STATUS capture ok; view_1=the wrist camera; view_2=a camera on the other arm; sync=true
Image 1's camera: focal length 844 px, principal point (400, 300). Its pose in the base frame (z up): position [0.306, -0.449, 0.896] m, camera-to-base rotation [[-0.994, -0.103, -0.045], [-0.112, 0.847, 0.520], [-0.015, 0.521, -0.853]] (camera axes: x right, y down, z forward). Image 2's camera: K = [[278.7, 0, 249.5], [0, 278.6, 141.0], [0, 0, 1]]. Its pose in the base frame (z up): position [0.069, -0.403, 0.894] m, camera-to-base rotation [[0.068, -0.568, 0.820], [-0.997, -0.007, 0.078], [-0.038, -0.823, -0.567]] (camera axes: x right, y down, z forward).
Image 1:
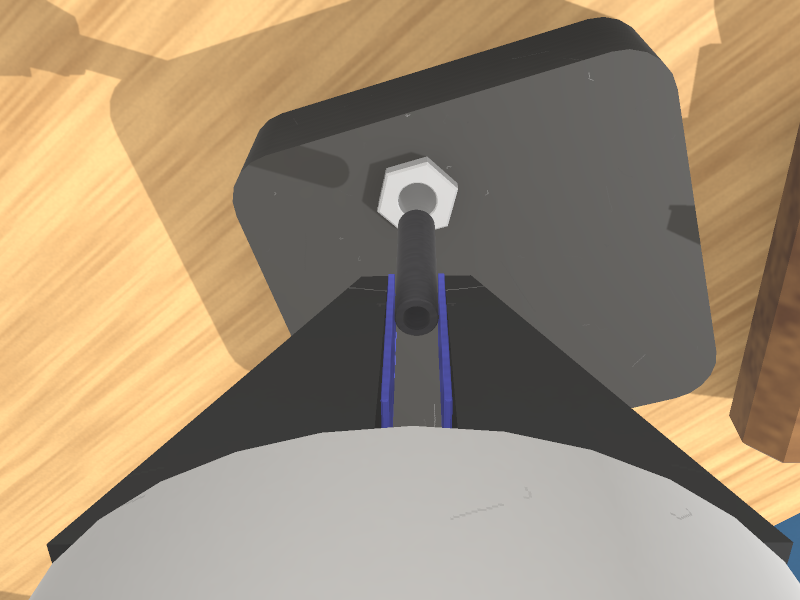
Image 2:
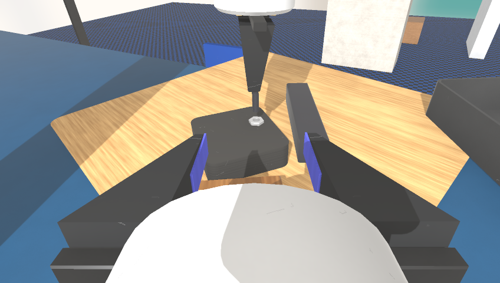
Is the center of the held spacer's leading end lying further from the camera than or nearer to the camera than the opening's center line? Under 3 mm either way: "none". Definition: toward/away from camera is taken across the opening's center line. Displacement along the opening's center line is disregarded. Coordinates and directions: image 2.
none
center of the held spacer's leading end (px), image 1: (416, 226)
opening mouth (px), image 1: (417, 201)
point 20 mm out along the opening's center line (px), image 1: (417, 255)
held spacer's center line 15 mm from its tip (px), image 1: (416, 271)
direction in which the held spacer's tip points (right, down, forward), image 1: [0.02, -0.52, 0.85]
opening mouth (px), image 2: (256, 119)
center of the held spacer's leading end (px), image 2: (255, 110)
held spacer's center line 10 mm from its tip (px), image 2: (255, 101)
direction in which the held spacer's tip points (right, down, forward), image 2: [0.04, 0.82, 0.57]
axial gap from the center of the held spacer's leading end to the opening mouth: 10 mm
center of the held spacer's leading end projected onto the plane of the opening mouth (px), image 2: (256, 119)
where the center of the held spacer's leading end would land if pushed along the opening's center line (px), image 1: (416, 202)
